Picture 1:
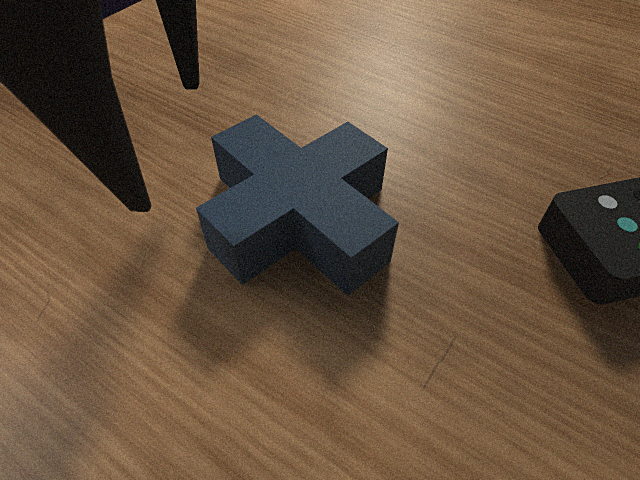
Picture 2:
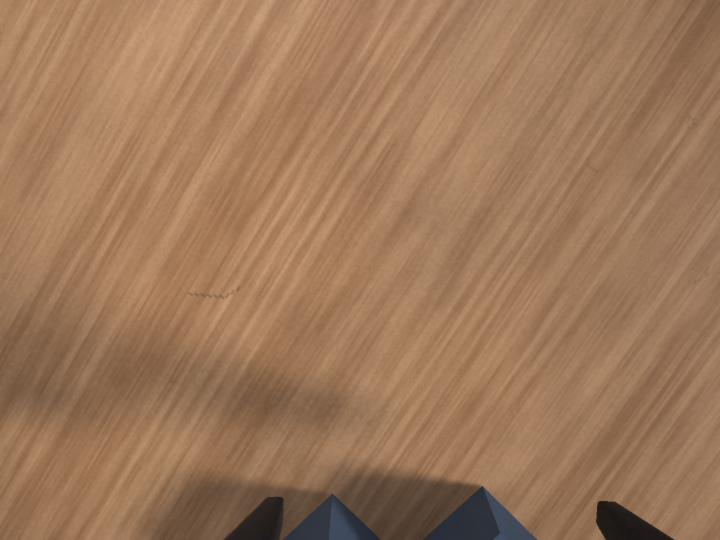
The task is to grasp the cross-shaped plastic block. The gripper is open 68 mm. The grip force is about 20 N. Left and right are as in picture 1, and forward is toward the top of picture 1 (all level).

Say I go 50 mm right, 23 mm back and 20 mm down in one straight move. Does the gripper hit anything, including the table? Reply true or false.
true
